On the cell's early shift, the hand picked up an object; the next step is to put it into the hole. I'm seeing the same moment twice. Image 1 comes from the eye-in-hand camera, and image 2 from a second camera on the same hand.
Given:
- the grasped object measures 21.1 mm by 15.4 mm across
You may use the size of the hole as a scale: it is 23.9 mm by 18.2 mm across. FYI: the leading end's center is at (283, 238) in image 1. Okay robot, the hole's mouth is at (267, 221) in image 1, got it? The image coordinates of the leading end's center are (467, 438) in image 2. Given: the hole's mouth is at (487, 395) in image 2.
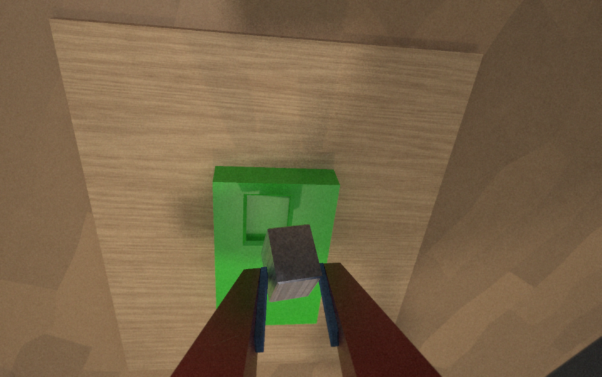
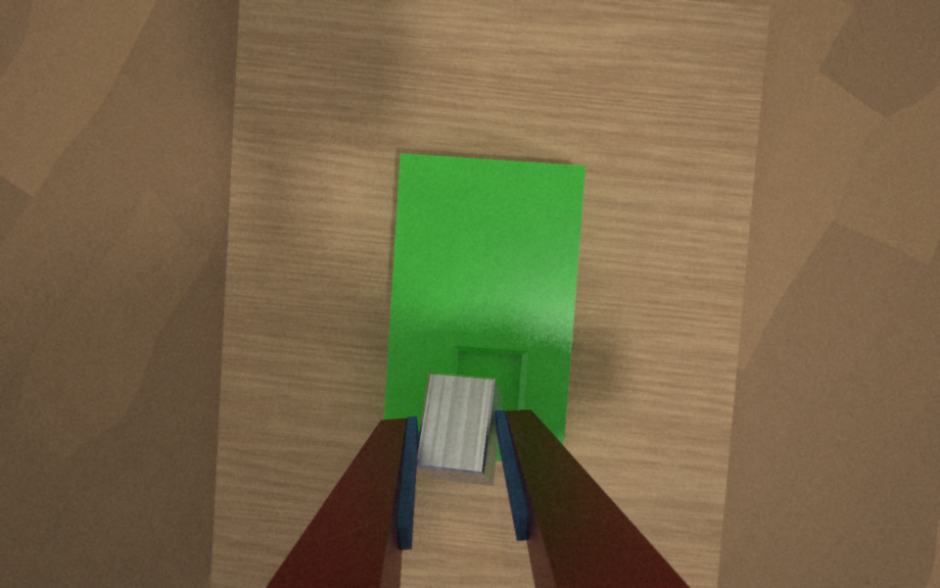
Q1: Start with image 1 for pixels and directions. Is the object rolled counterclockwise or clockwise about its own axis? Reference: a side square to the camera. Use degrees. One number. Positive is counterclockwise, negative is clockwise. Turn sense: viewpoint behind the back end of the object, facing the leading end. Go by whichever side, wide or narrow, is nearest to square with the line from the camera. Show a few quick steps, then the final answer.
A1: Across its leading end, its midline runs from (265, 240) to (301, 236)
Square to the camera, that would run from (265, 242) to (302, 234)
So it's rolled about 14° clockwise
Final answer: -14
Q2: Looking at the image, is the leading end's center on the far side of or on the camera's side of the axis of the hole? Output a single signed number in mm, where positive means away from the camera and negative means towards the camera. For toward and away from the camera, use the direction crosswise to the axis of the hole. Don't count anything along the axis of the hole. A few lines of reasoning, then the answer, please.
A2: Image 1: leading end at (283, 238), hole at (267, 221)
Image 2: leading end at (467, 438), hole at (487, 395)
Let g be the gap along the axis, d the offset away from image 1's camera, and s the offset to the right in image 1
s ≈ 5.7 mm
In image 1 it looks 6.8 mm out along the axis: 0.59 g + 0.81 d - 0.02 s = 6.8
In image 2 it looks 10.4 mm out along the axis: 0.22 g - 0.98 d - 0.01 s = 10.4
Solving: g = 20.2 mm, d = -6.1 mm
Final answer: -6.1
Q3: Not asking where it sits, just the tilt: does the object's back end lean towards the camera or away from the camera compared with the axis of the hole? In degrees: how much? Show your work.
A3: If it were straight, the object would be seen about 39° from end-on
It's seen about 67° from end-on
Its back end leans 67 - 39 = 28° away from the camera, so its leading end points towards the camera
Final answer: Away, 28°
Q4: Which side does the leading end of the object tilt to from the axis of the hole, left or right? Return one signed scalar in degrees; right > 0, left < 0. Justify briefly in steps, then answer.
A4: Leading end at (283, 238)
20 mm back along its center line: (294, 290)
If it were straight, that would be at (288, 276)
The difference has a component of 5.5 px right
At about 2.95 px/mm, that's 5.5 / 2.95 = 1.9 mm
Its back end leans asin(1.9 / 20) = 5° that way, so its leading end points left
Final answer: -5
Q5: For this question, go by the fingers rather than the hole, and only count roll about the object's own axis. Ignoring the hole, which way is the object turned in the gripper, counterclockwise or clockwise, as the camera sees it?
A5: It's turned clockwise in the gripper.
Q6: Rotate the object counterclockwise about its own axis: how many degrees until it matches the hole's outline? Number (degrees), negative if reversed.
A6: 1
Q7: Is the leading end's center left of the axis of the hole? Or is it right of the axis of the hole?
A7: Right
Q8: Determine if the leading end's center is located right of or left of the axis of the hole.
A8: Right
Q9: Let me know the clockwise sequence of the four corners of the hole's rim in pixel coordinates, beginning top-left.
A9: (247, 197), (291, 197), (286, 243), (246, 243)
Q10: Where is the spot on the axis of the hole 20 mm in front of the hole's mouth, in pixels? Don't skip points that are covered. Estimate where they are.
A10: (270, 251)
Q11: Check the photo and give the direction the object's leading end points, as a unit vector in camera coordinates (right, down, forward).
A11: [-0.21, -0.84, 0.50]
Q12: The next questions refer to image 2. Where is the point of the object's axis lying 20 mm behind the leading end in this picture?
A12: (455, 421)
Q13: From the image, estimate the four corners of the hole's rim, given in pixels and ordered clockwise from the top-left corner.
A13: (458, 351), (522, 355), (516, 438), (452, 434)
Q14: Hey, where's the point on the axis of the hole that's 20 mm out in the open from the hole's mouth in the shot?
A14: (488, 412)
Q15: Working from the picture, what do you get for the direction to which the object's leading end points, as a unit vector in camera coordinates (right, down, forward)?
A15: [0.13, 0.42, 0.90]
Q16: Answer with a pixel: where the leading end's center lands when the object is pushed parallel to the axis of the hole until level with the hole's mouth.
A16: (468, 417)
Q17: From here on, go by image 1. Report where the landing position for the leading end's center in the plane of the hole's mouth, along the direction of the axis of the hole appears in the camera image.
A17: (280, 207)
